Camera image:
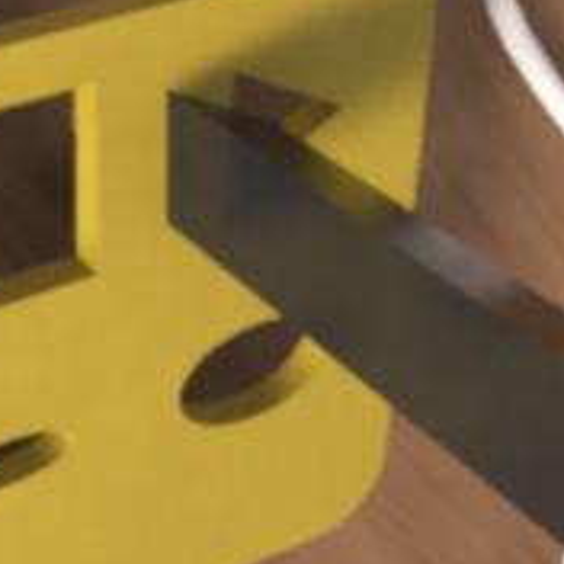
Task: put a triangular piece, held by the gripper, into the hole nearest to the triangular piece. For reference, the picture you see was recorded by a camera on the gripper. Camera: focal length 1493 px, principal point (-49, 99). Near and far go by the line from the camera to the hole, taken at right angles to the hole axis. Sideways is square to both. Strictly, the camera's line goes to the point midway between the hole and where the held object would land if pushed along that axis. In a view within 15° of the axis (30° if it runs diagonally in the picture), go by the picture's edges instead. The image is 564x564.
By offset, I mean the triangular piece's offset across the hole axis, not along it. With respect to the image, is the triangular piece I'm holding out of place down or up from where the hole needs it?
down

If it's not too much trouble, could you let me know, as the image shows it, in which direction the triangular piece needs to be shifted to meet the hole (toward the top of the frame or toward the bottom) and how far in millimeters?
Toward the top of the frame, 7 mm

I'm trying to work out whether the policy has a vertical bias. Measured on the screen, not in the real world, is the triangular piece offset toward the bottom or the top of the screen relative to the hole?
Bottom

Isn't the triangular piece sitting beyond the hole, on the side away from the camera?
No

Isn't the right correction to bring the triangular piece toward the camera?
No

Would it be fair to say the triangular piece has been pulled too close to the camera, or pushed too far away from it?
pulled

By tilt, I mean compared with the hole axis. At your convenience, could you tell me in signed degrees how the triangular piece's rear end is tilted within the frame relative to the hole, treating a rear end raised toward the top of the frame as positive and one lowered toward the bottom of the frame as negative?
+1.6°

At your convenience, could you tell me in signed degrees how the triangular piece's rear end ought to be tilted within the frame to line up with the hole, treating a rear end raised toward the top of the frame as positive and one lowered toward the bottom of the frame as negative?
-1.6°

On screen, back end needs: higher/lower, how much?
Lower, 1.6°
